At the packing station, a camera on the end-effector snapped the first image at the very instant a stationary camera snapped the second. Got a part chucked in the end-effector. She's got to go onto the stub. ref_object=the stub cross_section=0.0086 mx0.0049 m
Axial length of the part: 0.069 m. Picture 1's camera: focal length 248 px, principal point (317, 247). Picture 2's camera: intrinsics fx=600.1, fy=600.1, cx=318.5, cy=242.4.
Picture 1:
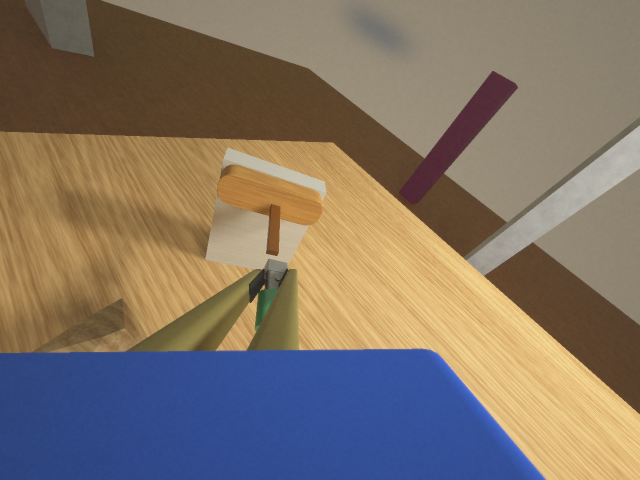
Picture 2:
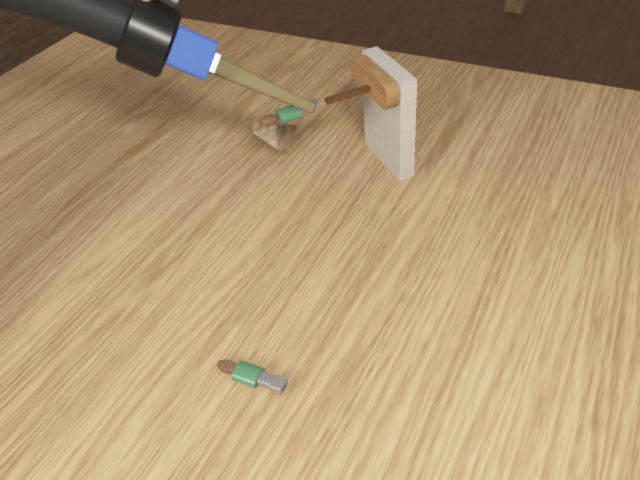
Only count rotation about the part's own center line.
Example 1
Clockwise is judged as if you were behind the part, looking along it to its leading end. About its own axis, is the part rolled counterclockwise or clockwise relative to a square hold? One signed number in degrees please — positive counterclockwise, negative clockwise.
-25.4
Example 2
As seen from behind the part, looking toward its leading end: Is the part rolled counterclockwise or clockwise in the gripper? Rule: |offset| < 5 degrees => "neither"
clockwise
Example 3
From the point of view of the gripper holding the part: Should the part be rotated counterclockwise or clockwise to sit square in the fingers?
counterclockwise
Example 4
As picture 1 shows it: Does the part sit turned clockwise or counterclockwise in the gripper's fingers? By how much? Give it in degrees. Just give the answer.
clockwise, 25.4 degrees
